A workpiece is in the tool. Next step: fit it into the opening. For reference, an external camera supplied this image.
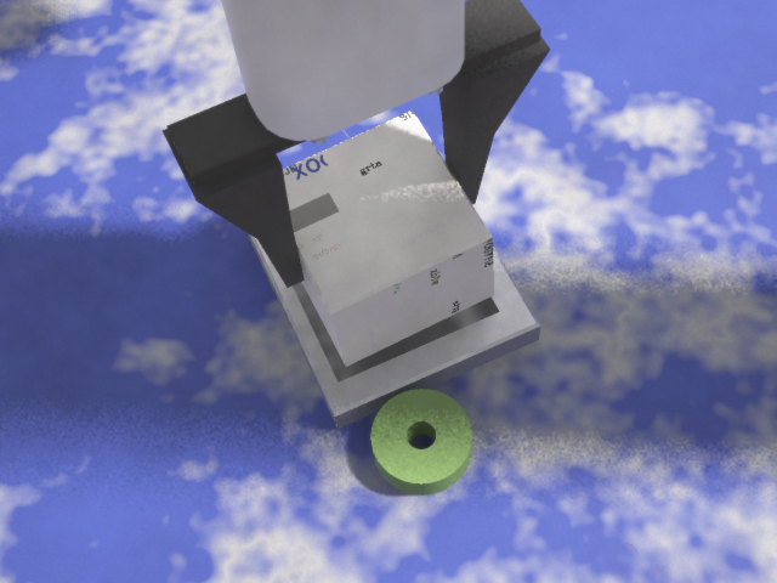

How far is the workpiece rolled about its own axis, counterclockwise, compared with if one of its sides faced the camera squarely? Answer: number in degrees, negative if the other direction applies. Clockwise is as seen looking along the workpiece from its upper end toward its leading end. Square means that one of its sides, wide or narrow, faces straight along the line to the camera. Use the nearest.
16
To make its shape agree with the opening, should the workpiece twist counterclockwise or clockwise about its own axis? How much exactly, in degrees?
clockwise, 2 degrees
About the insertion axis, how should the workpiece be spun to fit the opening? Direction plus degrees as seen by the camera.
CW 2°
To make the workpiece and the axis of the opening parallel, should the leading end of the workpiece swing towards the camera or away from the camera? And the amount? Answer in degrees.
towards, 1 degree
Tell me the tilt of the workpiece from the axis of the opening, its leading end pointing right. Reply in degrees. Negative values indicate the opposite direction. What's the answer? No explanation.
2
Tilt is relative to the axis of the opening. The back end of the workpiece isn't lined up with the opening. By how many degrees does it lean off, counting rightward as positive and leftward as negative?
-2°
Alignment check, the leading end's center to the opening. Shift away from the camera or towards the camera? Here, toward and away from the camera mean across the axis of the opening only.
towards
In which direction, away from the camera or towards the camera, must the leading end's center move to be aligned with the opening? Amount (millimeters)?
towards, 2.3 mm
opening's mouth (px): (383, 276)
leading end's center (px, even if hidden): (384, 268)
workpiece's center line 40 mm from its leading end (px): (372, 207)
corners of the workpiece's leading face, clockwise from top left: (283, 242), (419, 178), (490, 295), (347, 364)
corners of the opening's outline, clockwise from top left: (272, 243), (424, 180), (499, 311), (338, 382)
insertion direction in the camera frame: [0.06, 0.48, 0.88]
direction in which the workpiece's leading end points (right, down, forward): [0.09, 0.46, 0.88]
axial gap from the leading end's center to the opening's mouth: 2.1 mm
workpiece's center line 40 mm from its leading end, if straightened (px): (377, 205)
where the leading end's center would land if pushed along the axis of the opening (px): (385, 271)
